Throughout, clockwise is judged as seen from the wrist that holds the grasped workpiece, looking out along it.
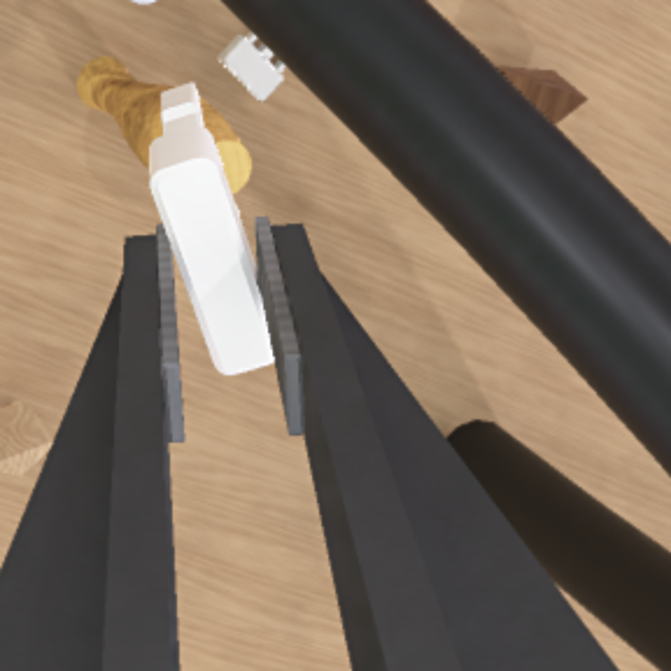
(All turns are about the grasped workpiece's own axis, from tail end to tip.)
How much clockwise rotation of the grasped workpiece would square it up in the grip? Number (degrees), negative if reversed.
14
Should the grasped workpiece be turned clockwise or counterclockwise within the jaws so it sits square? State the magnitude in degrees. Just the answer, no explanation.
clockwise, 14°
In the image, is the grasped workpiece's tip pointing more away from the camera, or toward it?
away
